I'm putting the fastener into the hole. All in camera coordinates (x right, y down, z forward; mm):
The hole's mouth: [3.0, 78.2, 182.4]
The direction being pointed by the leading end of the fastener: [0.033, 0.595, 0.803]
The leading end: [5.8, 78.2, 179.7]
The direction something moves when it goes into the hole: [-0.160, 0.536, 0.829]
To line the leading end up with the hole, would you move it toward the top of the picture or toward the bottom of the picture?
up

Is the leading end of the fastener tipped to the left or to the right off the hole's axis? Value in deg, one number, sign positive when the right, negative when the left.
11

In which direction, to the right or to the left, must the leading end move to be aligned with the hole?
left

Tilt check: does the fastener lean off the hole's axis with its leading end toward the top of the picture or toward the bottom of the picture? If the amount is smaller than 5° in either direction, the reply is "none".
none
